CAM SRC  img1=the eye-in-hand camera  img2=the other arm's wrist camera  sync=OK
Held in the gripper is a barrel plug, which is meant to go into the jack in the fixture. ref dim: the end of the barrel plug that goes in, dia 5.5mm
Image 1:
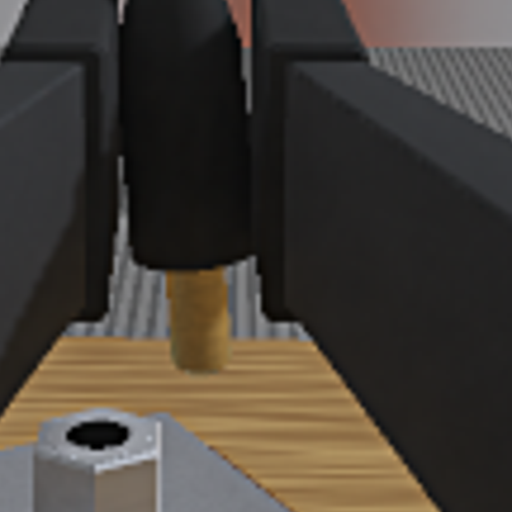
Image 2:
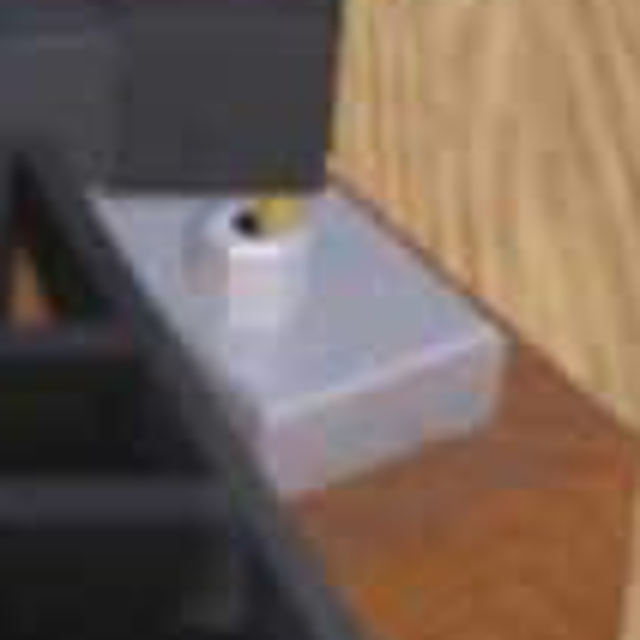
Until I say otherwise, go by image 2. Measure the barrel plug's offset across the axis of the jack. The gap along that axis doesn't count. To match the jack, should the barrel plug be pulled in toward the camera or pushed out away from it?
Pushed out
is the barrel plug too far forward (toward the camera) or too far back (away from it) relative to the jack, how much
too far forward, 9 mm
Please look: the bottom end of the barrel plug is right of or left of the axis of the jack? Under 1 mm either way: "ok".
Right
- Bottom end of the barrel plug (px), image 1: [202, 368]
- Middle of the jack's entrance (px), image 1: [98, 435]
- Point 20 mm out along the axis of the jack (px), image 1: [97, 220]
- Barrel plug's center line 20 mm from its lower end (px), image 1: [186, 154]
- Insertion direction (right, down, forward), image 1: [0.00, 0.99, 0.11]
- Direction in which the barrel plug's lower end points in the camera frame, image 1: [0.07, 0.99, 0.08]
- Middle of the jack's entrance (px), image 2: [254, 224]
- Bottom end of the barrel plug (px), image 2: [277, 229]
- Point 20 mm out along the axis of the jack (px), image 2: [261, 80]
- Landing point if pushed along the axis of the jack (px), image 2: [275, 269]
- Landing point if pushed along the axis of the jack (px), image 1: [202, 425]
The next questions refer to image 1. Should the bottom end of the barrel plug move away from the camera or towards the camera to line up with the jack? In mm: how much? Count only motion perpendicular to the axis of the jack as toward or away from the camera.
2 mm towards
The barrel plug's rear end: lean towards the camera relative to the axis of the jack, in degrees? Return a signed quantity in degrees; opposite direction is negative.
-1.8
